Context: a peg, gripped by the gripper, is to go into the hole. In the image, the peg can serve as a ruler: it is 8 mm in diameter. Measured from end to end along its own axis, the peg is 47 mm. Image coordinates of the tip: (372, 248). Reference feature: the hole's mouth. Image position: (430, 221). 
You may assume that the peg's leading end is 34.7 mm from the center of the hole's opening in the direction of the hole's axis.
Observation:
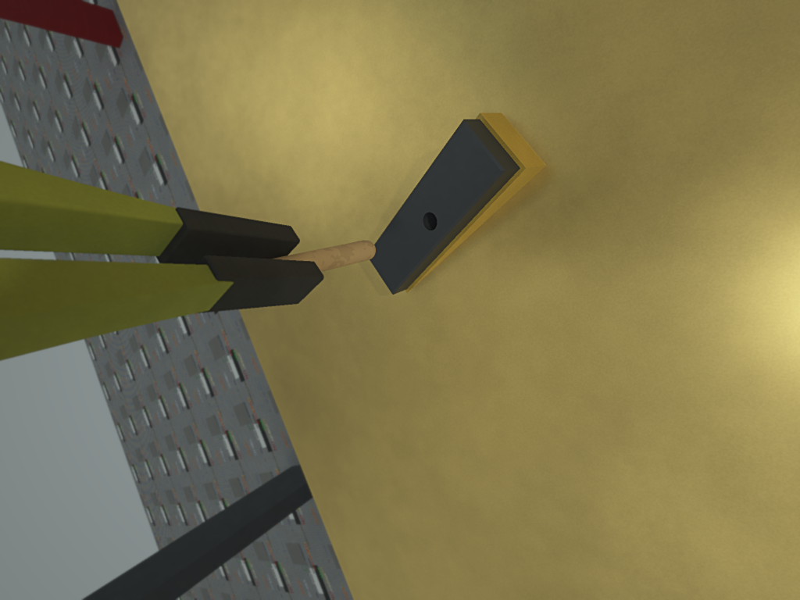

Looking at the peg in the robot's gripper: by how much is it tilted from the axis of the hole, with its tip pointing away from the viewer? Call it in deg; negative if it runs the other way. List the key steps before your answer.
Tip at (372, 248)
20 mm back along its center line: (333, 257)
If it were straight, that would be at (332, 259)
The difference has a component of 0.9 px toward the viewer
At about 1.55 px/mm, that's 0.9 / 1.55 = 0.6 mm
Its rear end leans asin(0.6 / 20) = 2° that way, so its tip points away from the viewer
So: 2

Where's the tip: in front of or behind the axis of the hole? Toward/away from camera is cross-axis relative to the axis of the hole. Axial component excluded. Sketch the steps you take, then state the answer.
Tip at (372, 248), hole at (430, 221)
Gap along the axis ≈ 34.7 mm
Pushed straight in, it lands at (429, 232)
Its miss has a component of 3.6 px away from the viewer
Scale that way ≈ 1.68 px/mm
Offset = 3.6 / 1.68 = 2.1 mm
So: Behind
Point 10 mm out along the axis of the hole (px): (415, 225)
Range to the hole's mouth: 18.6 cm
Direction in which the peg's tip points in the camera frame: [0.70, -0.25, 0.67]
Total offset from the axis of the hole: 5.2 mm
